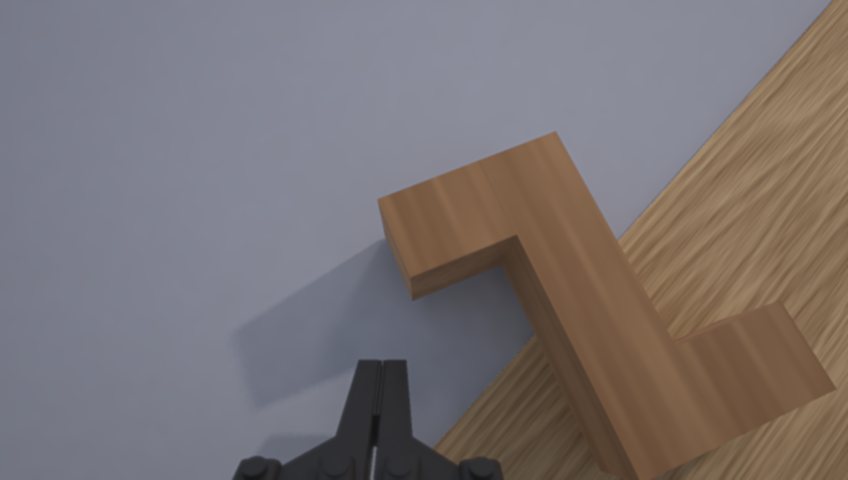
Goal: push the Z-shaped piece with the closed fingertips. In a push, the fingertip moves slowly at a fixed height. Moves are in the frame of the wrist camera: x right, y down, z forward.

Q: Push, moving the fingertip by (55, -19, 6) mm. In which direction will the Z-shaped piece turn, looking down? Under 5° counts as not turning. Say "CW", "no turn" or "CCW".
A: no turn
